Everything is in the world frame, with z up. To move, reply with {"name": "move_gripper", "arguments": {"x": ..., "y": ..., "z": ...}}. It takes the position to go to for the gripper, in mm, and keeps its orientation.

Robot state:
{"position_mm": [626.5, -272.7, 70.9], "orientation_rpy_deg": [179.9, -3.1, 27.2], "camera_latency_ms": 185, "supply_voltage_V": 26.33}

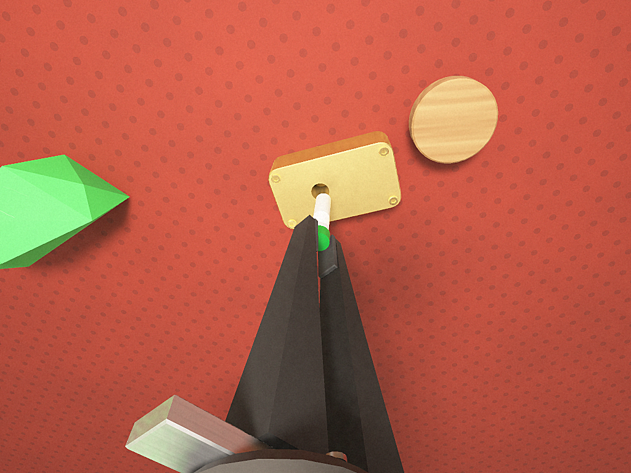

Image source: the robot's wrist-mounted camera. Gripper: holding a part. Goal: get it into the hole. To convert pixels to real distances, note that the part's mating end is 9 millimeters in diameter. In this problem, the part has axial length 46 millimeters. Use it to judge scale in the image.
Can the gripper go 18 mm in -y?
{"name": "move_gripper", "arguments": {"x": 626.5, "y": -290.7, "z": 70.9}}
